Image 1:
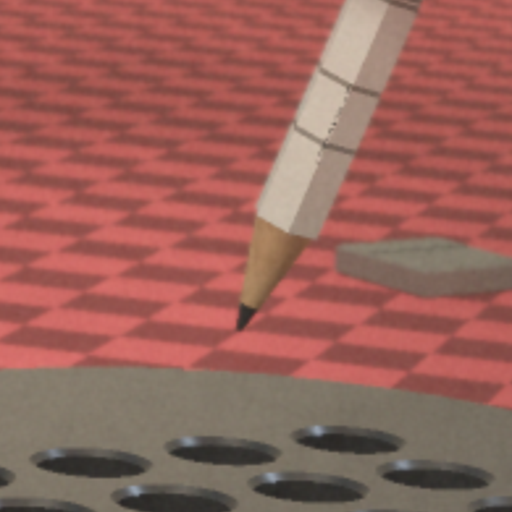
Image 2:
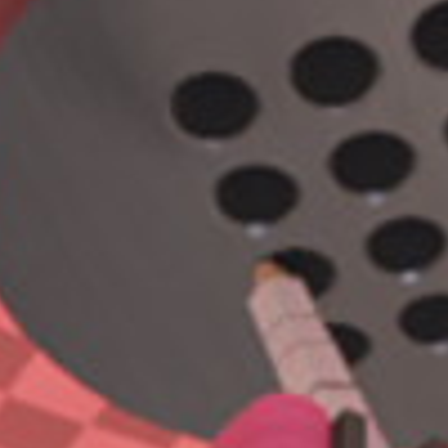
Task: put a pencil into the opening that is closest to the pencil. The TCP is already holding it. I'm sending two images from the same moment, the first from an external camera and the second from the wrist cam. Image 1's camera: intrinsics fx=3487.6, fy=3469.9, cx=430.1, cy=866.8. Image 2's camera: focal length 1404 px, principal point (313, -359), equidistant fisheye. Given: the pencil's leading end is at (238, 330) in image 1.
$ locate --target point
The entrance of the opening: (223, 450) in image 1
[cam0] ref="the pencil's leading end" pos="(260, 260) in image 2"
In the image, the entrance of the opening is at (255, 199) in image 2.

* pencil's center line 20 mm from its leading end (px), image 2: (293, 332)
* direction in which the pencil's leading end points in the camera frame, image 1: [-0.41, 0.83, 0.38]
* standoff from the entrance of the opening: 12.8 mm
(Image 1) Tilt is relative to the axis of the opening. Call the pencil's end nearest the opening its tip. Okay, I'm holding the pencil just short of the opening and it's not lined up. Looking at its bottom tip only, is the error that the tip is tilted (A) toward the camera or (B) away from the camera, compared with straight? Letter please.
B
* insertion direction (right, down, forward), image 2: [-0.05, -0.30, 0.95]
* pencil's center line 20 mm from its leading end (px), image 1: (316, 154)
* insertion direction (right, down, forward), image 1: [-0.08, 0.94, 0.34]
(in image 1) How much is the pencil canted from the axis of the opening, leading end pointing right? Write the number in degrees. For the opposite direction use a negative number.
-19.6
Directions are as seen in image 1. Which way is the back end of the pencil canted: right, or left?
It's canted right.
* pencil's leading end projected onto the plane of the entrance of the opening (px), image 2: (258, 195)
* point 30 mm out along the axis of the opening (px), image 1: (239, 162)
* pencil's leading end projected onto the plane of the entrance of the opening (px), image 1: (231, 451)
